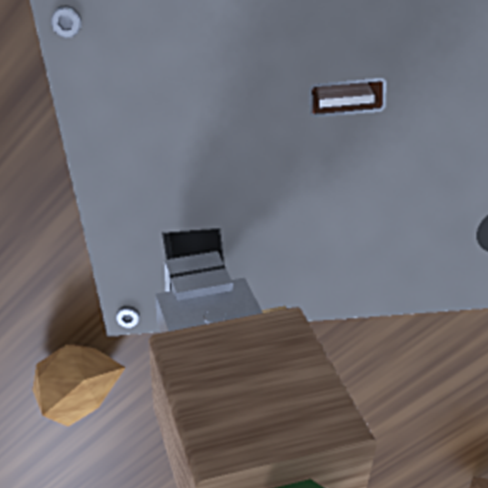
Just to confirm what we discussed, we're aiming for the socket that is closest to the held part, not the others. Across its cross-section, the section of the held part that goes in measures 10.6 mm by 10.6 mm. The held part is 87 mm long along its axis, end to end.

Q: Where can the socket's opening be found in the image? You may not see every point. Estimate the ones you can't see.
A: (194, 255)

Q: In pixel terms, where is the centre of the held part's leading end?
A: (191, 276)

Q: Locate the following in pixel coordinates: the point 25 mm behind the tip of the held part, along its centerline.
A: (227, 364)

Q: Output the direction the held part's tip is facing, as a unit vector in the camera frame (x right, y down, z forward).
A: [-0.29, -0.63, 0.72]

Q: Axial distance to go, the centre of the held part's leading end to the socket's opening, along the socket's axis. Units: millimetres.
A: 6 mm

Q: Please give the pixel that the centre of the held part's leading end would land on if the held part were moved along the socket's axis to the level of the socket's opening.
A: (192, 259)

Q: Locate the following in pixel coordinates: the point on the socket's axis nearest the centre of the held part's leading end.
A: (193, 272)

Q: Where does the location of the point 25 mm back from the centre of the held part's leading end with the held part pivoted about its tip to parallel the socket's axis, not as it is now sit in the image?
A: (185, 356)

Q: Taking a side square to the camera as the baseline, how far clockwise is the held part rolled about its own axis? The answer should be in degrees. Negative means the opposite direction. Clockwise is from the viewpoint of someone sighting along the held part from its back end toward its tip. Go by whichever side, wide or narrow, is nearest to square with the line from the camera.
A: 17

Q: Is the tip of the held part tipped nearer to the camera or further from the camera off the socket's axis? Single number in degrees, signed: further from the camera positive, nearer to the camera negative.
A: -5

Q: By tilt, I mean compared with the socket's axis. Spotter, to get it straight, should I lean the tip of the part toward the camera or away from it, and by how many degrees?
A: Away from the camera, 5°

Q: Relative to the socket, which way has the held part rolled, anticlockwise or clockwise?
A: Clockwise

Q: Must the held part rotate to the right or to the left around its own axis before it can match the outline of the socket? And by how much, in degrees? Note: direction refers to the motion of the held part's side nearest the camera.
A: Left, 5 degrees
